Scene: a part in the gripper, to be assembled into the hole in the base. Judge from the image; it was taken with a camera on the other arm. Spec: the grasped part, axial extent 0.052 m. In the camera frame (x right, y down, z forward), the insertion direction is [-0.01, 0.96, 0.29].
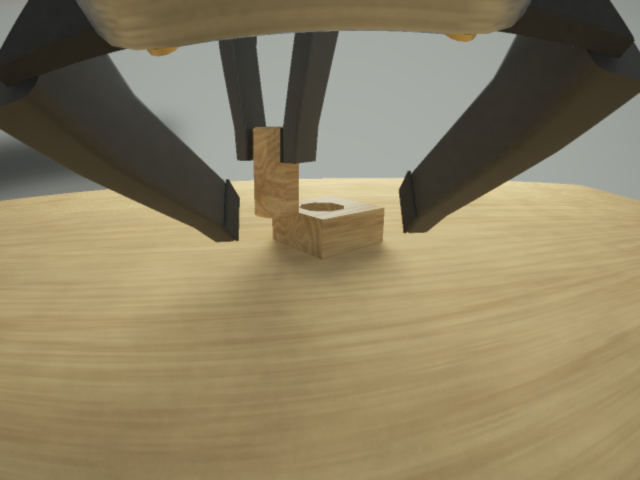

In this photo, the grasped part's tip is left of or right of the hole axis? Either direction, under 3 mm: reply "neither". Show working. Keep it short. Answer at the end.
Bottom at (276, 213), hole at (321, 206)
Gap along the axis ≈ 0.3 mm
Pushed straight in, it lands at (276, 214)
Its miss has a component of 45.3 px left
Scale that way ≈ 1.59 px/mm
Offset = 45.3 / 1.59 = 28.5 mm
So: Left

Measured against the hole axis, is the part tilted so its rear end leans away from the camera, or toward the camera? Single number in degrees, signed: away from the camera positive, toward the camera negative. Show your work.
If it were straight, the part would be seen about 77° from end-on
It's seen about 78° from end-on
Its rear end leans 78 - 77 = 1° away from the camera, so its bottom points toward the camera
So: 1

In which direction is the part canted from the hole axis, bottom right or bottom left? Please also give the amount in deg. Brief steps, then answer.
Bottom at (276, 213)
50 mm back along its center line: (276, 129)
If it were straight, that would be at (275, 129)
The difference has a component of 0.1 px right
At about 1.72 px/mm, that's 0.1 / 1.72 = 0.1 mm
Its rear end leans asin(0.1 / 50) = 0° that way
So: 0°

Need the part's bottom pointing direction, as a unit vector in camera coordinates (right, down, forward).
[-0.01, 0.96, 0.28]
